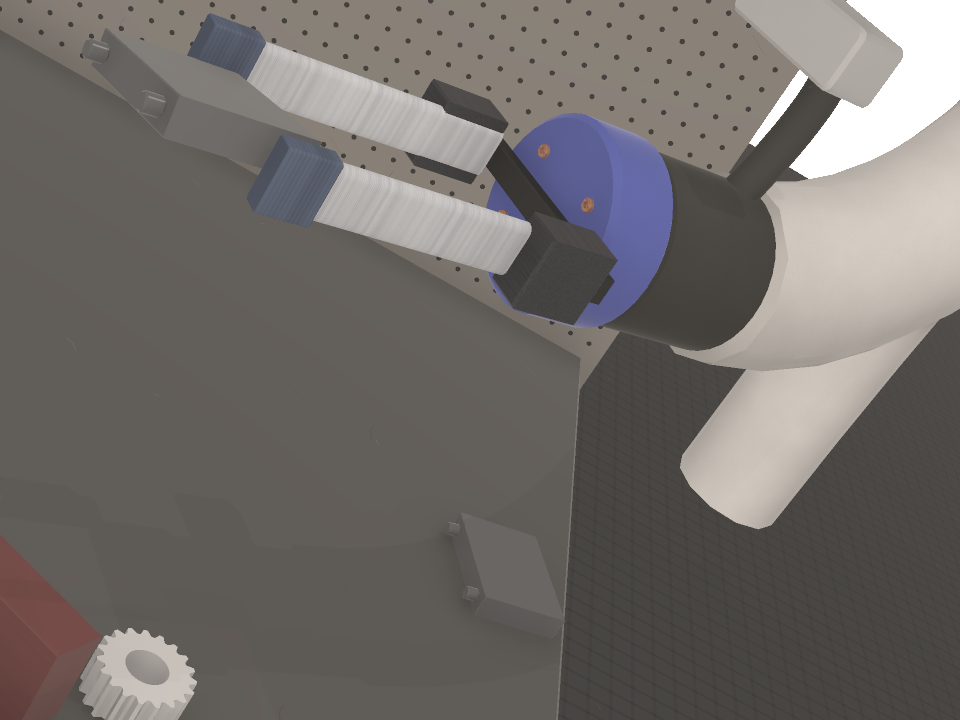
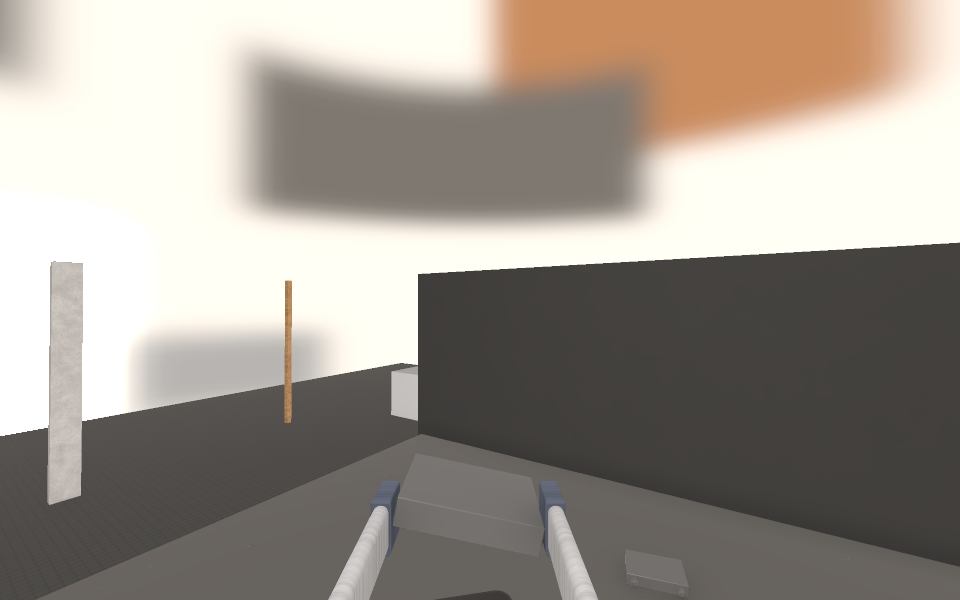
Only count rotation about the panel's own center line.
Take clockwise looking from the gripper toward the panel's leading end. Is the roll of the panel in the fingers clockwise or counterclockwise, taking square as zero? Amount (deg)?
Clockwise, 12°

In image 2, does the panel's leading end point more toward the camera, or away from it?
Away
